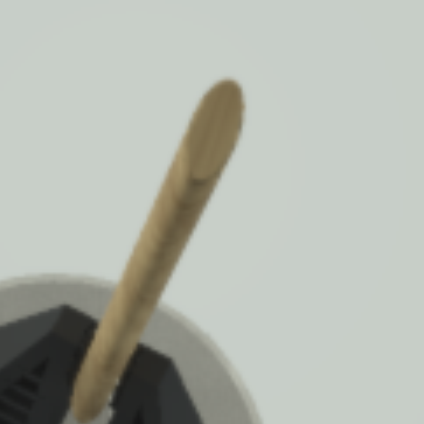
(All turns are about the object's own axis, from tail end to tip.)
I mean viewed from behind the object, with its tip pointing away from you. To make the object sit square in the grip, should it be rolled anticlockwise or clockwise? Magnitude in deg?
anticlockwise, 8°
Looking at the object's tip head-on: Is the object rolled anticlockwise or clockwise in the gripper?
anticlockwise
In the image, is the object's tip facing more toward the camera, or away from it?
toward
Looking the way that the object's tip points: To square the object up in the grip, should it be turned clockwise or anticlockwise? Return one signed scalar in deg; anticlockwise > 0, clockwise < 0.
+8
